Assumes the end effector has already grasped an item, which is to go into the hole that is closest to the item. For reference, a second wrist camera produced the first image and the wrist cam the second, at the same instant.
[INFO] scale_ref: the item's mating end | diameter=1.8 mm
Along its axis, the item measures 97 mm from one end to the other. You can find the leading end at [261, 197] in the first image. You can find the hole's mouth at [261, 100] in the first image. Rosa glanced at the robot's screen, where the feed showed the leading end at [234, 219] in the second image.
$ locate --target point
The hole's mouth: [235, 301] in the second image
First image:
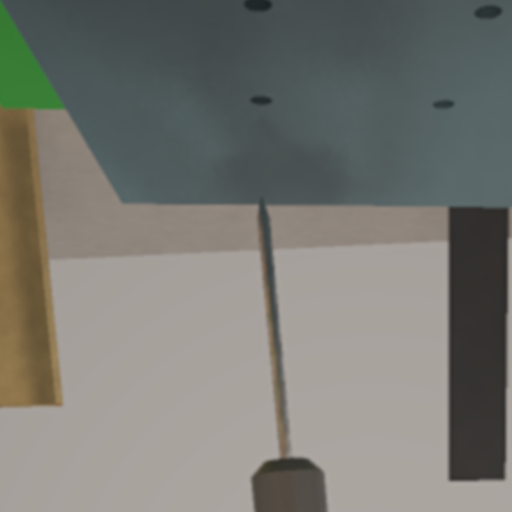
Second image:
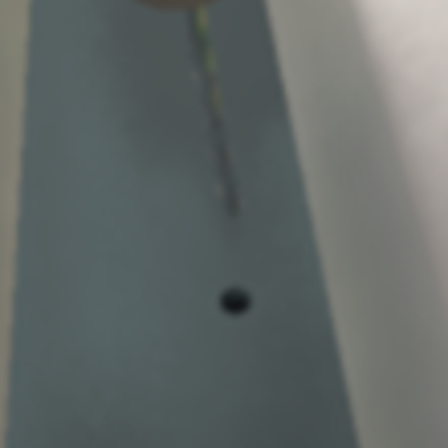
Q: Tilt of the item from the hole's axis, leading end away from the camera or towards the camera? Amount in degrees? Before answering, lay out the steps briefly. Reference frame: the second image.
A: If it were straight, the item would be seen about 38° from end-on
It's seen about 31° from end-on
Its tail end leans 38 - 31 = 7° towards the camera, so its leading end points away from the camera
So: 7° away
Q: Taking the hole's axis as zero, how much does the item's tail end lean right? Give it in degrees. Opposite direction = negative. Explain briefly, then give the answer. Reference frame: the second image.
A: Leading end at [234, 219]
20 mm back along its center line: [208, 90]
If it were straight, that would be at [220, 64]
The difference has a component of 14.3 px left
At about 12.31 px/mm, that's 14.3 / 12.31 = 1.2 mm
Its tail end leans asin(1.2 / 20) = 3° that way, so its leading end points right
So: -3
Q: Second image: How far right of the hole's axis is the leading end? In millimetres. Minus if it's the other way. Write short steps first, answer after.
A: Leading end at [234, 219], hole at [235, 301]
Gap along the axis ≈ 12.0 mm
Pushed straight in, it lands at [241, 302]
Its miss has a component of 6.5 px right
Scale that way ≈ 10.88 px/mm
Offset = 6.5 / 10.88 = 0.6 mm
So: 0.6
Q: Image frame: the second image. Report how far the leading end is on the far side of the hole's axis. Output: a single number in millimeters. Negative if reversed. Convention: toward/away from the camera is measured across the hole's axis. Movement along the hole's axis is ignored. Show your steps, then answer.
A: The second image: leading end at [234, 219], hole at [235, 301]
The first image: leading end at [261, 197], hole at [261, 100]
Let g be the gap along the axis, d the offset away from the second image's camera, and s the offset to the right in the second image
s ≈ 0.6 mm
In the second image it looks 6.9 mm out along the axis: 0.59 g + 0.81 d = 6.9
In the first image it looks 11.2 mm out along the axis: 0.94 g + 0.34 d + 0.02 s = 11.2
Solving: g = 12.0 mm, d = -0.2 mm
So: -0.2
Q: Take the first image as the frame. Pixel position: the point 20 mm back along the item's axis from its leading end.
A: [275, 345]
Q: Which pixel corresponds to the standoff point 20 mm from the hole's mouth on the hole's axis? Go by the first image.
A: [268, 259]
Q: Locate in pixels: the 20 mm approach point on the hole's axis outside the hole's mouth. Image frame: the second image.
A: [222, 159]
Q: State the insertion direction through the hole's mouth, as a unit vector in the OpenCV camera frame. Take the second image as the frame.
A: [0.10, 0.79, 0.61]
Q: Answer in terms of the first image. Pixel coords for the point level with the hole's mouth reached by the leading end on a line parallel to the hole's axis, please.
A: [256, 100]
